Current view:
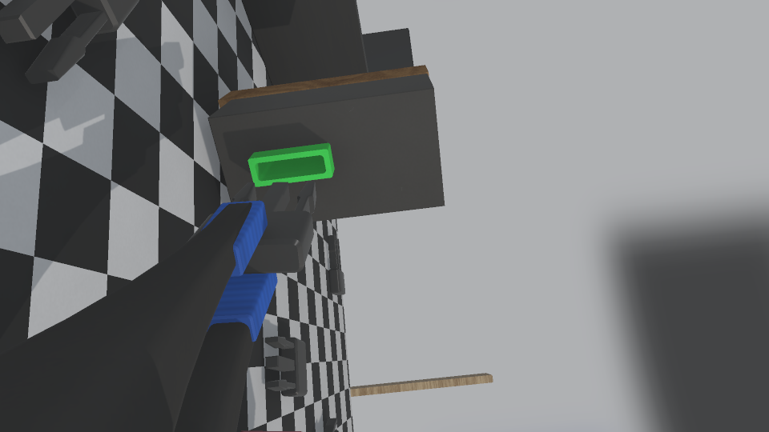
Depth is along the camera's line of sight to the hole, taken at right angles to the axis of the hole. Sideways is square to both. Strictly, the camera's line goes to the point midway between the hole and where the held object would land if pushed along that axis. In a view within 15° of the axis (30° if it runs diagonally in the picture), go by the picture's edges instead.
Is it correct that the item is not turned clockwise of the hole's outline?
No
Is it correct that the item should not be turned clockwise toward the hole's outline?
Yes
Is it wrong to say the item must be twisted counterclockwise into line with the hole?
No
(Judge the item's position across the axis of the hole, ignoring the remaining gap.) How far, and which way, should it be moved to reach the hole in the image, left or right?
0.8 mm left
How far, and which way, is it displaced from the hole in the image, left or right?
0.8 mm right
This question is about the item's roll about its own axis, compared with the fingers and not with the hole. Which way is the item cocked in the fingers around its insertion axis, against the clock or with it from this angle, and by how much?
With the clock, 2°
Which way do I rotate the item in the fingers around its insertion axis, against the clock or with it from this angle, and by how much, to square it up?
Against the clock, 2°
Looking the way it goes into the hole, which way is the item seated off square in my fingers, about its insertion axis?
Clockwise
